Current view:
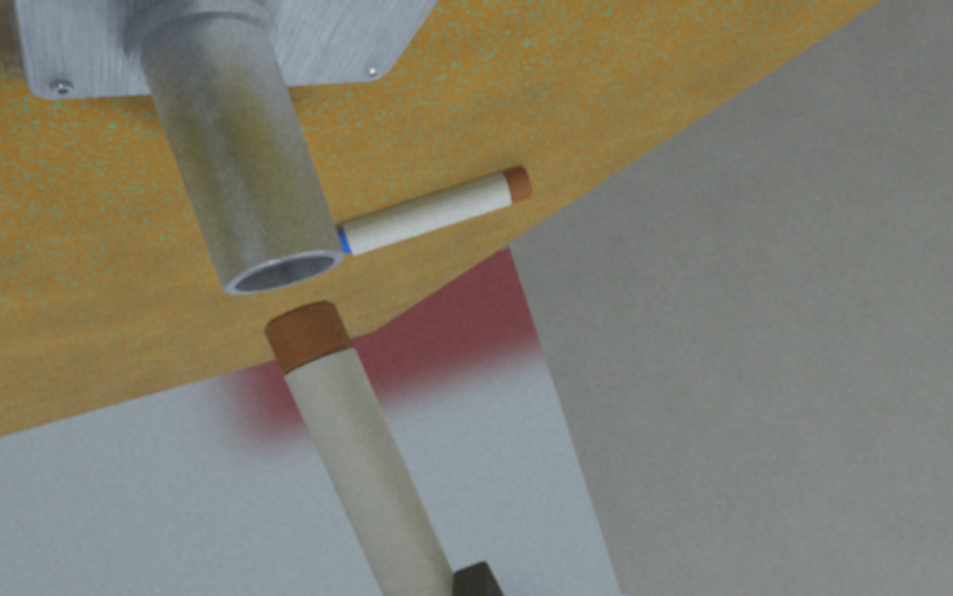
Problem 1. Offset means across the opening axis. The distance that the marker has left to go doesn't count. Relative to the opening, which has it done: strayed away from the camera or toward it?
away
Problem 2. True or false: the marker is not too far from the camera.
False
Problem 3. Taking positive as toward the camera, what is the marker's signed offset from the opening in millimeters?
-4 mm
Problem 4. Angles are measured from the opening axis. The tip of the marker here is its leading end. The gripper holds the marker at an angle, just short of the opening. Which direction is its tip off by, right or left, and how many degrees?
Left, 4 degrees
